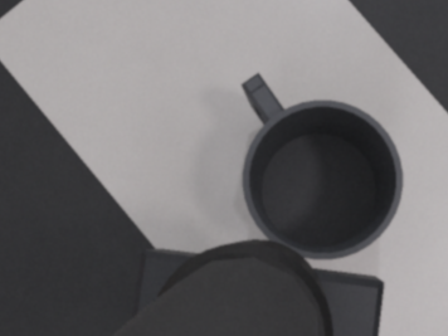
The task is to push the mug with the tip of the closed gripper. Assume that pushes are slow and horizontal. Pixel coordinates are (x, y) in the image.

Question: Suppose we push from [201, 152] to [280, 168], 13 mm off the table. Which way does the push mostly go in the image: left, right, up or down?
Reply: right

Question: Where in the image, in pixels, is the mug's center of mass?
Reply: [314, 178]

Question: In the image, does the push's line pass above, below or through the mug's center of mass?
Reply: Through it

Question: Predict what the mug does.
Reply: It slides along with almost no turn.
